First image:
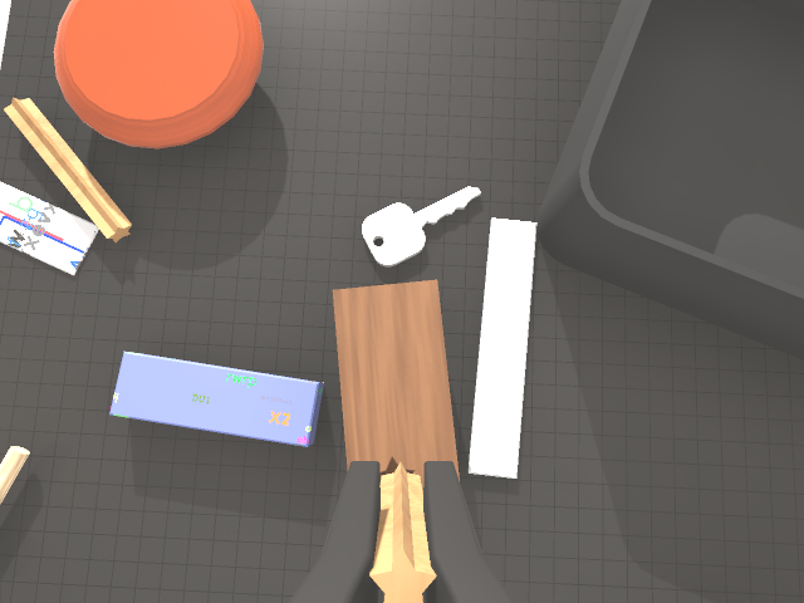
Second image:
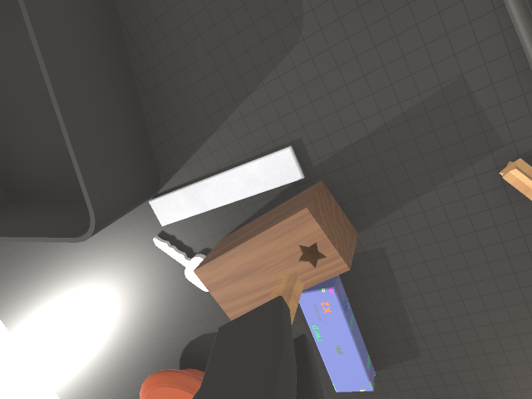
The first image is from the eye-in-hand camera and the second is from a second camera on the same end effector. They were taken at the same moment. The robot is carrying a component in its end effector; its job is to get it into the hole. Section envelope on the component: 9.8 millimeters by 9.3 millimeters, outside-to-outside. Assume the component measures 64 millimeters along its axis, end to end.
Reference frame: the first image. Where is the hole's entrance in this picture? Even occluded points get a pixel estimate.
x=394, y=480
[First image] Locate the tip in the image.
x=400, y=481
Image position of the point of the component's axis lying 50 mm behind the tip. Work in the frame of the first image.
x=402, y=552
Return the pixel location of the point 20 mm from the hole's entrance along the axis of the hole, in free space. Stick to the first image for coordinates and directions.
x=393, y=492
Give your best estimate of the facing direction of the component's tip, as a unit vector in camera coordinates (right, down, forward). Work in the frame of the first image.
[-0.01, 0.07, 1.00]
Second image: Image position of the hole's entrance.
x=311, y=254
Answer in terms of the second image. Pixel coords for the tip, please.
x=290, y=281
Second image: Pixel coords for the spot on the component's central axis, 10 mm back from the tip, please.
x=285, y=296
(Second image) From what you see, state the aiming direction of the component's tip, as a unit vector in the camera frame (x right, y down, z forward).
[0.25, -0.34, 0.91]
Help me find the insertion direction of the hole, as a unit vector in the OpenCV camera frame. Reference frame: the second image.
[0.31, -0.37, 0.88]
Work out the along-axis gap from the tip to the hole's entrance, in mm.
21.1 mm
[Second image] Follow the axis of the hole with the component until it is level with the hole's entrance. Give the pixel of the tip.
x=303, y=253
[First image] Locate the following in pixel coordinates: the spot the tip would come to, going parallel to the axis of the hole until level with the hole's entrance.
x=400, y=470
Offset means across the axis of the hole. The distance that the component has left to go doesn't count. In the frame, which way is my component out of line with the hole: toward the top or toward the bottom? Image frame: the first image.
top
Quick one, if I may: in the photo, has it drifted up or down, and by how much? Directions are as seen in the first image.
Up, 2.9 mm
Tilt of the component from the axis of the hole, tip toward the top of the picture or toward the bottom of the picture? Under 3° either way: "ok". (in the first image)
up
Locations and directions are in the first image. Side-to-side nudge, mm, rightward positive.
-1.9 mm
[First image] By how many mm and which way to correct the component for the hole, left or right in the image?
1.9 mm left
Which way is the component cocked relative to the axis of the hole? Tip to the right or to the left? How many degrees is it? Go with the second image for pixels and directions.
left, 2.4°
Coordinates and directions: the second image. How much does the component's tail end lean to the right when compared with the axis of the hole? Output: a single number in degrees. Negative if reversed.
2.4
